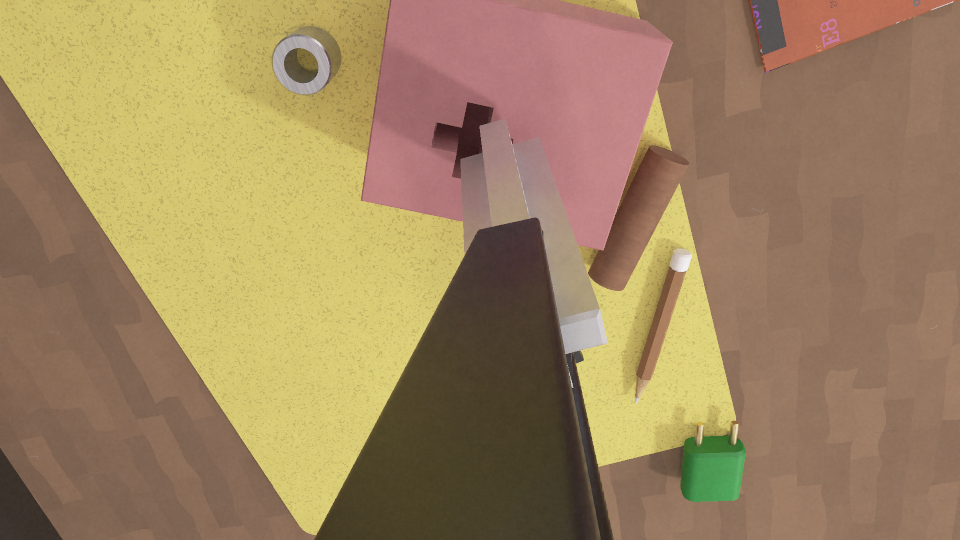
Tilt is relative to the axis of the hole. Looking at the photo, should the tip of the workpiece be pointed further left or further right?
It should be pointed further right.
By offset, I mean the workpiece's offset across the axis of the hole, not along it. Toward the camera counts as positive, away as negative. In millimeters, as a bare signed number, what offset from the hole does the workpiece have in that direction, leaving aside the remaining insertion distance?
-1.8
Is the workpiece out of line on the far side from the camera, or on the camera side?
On the far side from the camera, 1.8 mm.
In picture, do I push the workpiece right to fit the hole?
No
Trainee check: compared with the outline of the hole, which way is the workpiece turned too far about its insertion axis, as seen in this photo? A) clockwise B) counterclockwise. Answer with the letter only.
B
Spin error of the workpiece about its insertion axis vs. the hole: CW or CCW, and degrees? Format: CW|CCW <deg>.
CCW 28
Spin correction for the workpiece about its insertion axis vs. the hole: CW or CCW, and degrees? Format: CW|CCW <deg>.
CW 28
